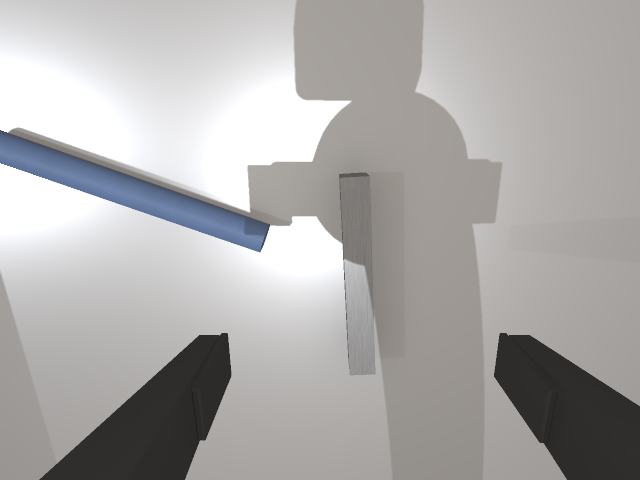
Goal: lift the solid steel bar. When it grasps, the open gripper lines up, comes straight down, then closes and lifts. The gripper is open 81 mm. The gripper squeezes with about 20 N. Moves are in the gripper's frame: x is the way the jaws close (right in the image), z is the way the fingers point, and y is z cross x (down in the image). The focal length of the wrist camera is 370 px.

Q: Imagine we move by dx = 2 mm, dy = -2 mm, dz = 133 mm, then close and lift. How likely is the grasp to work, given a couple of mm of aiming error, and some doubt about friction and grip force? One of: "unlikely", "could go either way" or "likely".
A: likely

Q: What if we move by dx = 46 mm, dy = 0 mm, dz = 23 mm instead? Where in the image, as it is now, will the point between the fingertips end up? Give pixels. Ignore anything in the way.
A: [485, 319]

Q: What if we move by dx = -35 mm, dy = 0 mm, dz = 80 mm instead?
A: [280, 265]

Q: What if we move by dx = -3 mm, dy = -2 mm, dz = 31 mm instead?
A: [346, 303]

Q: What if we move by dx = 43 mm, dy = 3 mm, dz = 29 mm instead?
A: [467, 316]

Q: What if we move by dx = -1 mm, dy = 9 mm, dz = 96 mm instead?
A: [344, 270]

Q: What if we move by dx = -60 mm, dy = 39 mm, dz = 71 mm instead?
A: [232, 342]

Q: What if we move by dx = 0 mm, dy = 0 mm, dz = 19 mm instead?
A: [357, 324]

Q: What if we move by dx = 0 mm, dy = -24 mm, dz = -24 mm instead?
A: [373, 322]
